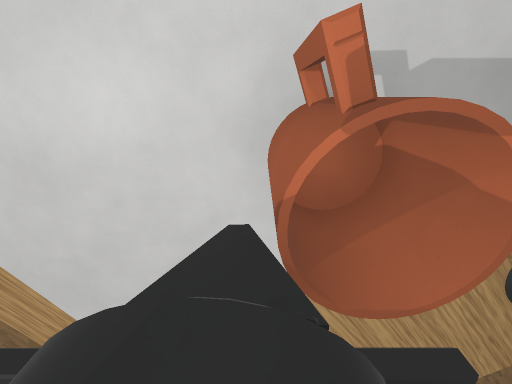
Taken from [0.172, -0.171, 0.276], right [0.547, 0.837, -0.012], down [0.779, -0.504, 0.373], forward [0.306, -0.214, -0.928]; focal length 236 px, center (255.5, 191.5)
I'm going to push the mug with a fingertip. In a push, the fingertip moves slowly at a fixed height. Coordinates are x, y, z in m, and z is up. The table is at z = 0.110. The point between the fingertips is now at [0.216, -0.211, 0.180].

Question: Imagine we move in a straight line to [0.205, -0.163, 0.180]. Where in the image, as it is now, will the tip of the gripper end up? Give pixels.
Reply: [319, 157]

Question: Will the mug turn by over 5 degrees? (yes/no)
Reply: yes

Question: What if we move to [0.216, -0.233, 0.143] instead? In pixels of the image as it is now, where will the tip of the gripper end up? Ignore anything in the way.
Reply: [216, 216]

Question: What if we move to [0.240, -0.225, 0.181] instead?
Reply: [243, 279]
